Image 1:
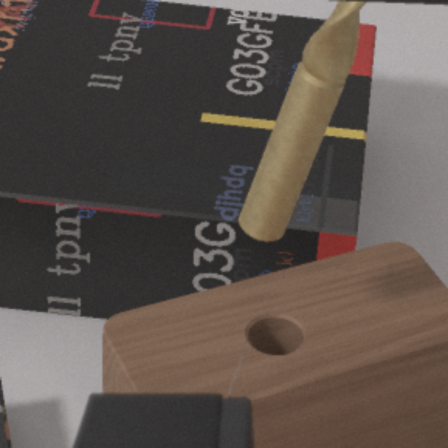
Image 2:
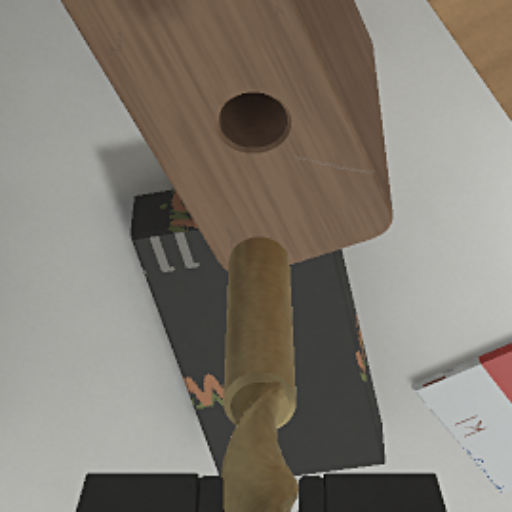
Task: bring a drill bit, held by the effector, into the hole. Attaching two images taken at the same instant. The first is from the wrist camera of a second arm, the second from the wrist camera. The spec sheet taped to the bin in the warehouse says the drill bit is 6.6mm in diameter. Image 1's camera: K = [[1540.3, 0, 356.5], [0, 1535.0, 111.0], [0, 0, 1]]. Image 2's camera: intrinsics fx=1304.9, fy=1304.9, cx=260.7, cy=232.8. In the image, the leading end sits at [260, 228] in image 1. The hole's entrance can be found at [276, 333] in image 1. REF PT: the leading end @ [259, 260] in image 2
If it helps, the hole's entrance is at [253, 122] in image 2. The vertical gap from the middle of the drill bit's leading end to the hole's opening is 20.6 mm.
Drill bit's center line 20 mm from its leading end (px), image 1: [304, 116]
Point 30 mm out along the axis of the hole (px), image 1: [290, 172]
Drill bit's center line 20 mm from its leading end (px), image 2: [259, 360]
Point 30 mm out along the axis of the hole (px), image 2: [251, 296]
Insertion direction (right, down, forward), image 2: [0.00, -0.66, 0.75]
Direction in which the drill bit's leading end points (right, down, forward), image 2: [0.00, -0.46, 0.89]
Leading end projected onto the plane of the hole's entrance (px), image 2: [259, 146]
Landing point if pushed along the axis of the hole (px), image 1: [251, 337]
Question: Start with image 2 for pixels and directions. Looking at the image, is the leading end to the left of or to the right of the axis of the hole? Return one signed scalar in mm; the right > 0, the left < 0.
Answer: 1
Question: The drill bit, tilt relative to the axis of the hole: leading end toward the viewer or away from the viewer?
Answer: Away
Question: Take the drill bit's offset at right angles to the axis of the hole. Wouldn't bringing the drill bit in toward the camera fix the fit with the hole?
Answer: Yes
